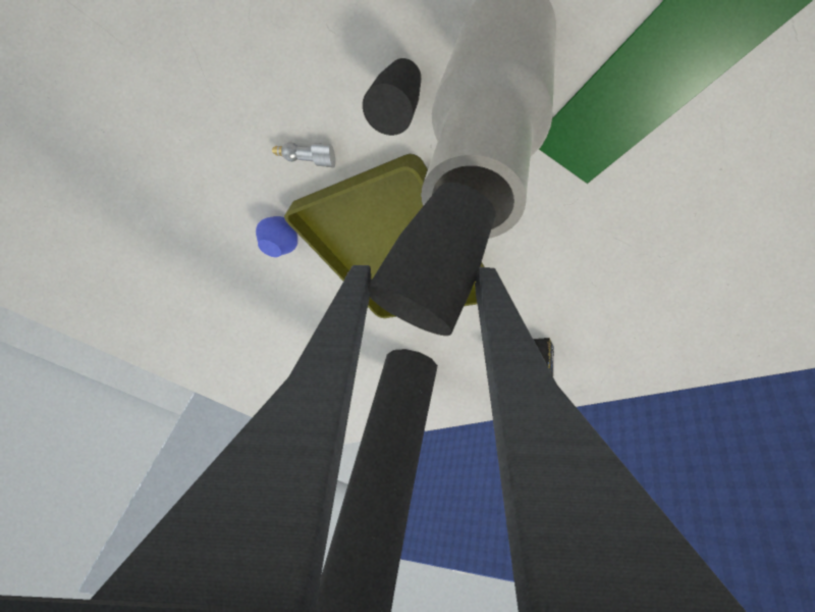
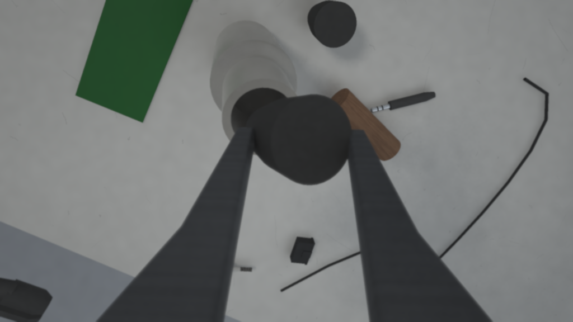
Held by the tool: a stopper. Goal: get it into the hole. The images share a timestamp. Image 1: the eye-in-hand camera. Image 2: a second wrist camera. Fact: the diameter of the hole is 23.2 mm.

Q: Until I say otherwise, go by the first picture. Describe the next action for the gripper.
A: Swing the stopper's tail end 14° right and 19° towards the camera, pivoting on its leading end. Shift the stopper 2 mm right and 3 mm away from the camera. Then push it straight in.
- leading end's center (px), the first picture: (465, 204)
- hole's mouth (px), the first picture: (472, 201)
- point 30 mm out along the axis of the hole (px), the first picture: (454, 281)
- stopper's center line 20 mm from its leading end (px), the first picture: (432, 266)
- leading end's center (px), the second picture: (268, 131)
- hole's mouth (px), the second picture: (263, 119)
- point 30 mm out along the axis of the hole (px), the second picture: (273, 157)
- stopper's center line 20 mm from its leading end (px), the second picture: (292, 136)
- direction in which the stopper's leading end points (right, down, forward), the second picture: [-0.39, -0.15, 0.91]
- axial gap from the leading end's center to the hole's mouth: 5 mm
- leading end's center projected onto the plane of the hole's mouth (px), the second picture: (267, 126)
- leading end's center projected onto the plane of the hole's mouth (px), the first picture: (468, 193)
